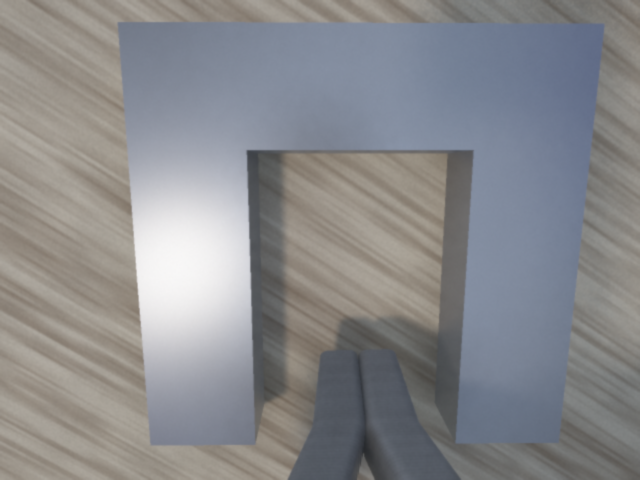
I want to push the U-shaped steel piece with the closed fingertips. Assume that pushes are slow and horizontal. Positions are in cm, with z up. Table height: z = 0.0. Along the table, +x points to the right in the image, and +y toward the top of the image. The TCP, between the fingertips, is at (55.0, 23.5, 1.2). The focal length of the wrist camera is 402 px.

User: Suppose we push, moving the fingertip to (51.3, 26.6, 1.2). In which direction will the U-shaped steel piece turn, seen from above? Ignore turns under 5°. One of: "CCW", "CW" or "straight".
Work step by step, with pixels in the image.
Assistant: The push goes from (356, 372) to (212, 257).
In the image, it goes mostly left.
The center of mass is at (355, 216).
The push's line passes below the center of mass.
Pushing left, below the center of mass, turns it clockwise.
Answer: CW
